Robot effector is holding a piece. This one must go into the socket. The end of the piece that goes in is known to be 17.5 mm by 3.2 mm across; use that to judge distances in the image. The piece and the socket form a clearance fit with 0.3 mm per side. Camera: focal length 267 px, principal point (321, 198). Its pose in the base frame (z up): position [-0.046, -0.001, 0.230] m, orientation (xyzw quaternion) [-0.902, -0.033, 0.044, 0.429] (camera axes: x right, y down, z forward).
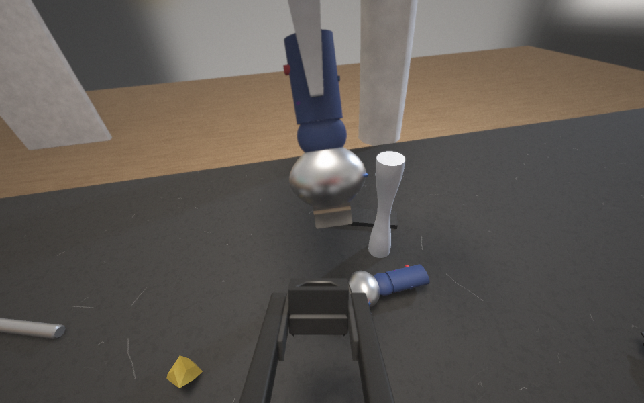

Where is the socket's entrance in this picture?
(318, 283)
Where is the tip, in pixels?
(334, 225)
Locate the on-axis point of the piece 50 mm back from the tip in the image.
(319, 118)
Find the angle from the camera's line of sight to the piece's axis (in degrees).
72.2°
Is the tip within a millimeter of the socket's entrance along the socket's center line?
no
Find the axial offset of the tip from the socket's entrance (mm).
24.7 mm
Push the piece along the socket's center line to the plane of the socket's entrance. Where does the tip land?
(333, 272)
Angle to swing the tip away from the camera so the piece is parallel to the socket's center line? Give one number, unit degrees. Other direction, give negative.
-0.6
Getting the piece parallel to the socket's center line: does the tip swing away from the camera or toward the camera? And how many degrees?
toward, 0.6°
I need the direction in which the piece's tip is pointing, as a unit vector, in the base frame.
[0.14, -0.44, -0.89]
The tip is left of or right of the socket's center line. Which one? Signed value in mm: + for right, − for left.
7.2
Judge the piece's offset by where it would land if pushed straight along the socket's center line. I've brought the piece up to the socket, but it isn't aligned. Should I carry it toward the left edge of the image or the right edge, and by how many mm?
The left edge, 7.2 mm
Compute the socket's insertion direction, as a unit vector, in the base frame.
[0.00, -0.46, -0.89]
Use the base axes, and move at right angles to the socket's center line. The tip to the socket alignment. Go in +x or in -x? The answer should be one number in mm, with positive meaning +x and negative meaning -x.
-6.2
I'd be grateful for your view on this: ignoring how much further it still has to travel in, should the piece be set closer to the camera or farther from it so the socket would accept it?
closer
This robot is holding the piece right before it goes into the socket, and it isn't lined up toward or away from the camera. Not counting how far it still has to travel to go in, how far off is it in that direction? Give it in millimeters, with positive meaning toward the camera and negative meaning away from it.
-11.0 mm
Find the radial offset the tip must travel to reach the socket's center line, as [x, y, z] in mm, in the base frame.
[-6.2, -10.2, 5.4]
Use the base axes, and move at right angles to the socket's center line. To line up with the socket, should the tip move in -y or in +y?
-y
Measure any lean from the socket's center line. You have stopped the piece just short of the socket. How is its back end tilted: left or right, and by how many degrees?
Left, 8.0°
